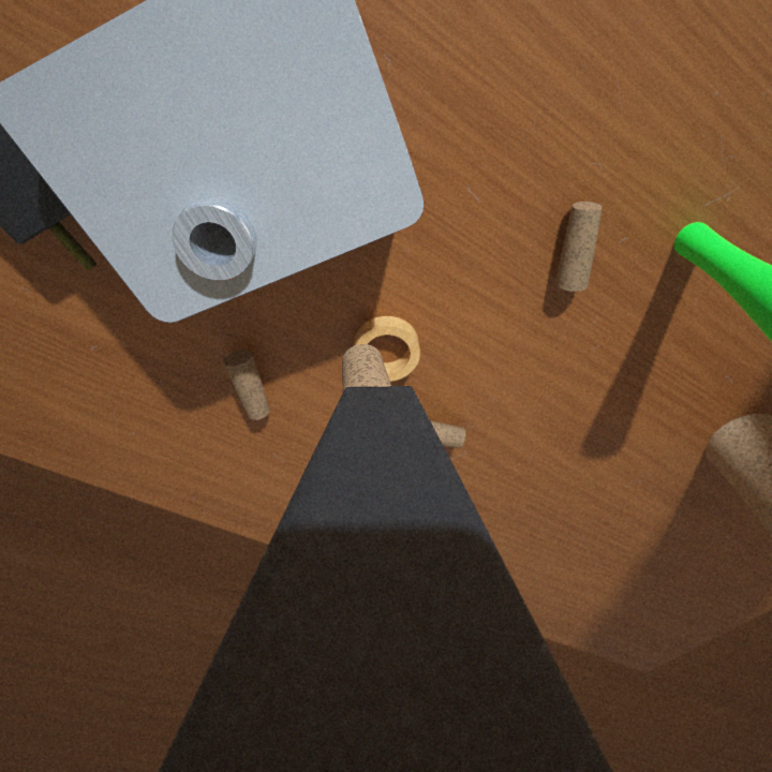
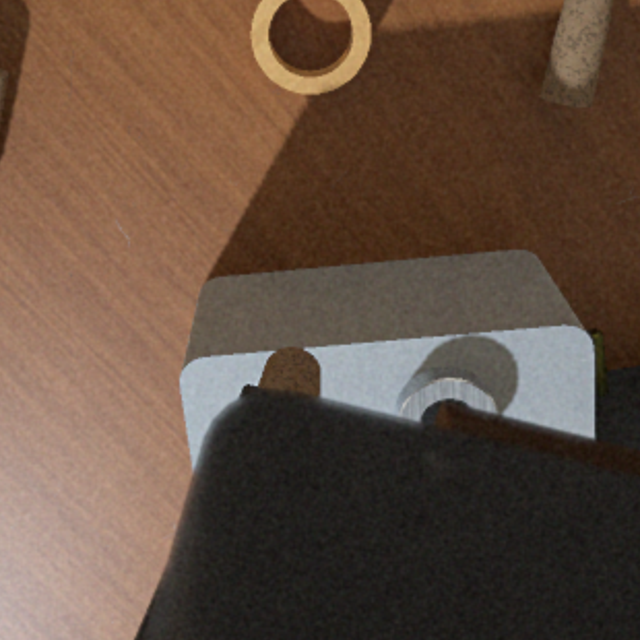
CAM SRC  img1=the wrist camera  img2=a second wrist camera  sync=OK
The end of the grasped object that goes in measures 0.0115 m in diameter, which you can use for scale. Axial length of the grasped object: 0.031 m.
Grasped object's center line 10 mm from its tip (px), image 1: (366, 384)
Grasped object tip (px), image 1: (362, 362)

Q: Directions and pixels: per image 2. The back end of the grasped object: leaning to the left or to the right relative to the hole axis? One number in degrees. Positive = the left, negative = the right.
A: 6

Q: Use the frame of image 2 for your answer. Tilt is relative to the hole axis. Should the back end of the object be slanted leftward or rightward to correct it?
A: It should be slanted rightward.
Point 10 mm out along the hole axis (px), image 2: (455, 449)
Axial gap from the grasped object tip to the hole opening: 31.7 mm

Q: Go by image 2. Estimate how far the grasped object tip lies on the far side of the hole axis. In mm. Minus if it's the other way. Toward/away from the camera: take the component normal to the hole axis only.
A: -34.4

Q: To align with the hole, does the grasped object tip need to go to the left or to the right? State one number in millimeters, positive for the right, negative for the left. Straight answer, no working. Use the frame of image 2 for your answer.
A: 28.1
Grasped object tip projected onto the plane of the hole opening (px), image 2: (292, 300)
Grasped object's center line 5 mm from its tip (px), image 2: (290, 386)
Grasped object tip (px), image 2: (292, 372)
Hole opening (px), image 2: (448, 424)
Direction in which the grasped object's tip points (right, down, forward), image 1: [-0.13, -0.56, 0.82]
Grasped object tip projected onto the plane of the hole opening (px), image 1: (361, 302)
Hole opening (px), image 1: (212, 244)
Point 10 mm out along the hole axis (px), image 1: (203, 259)
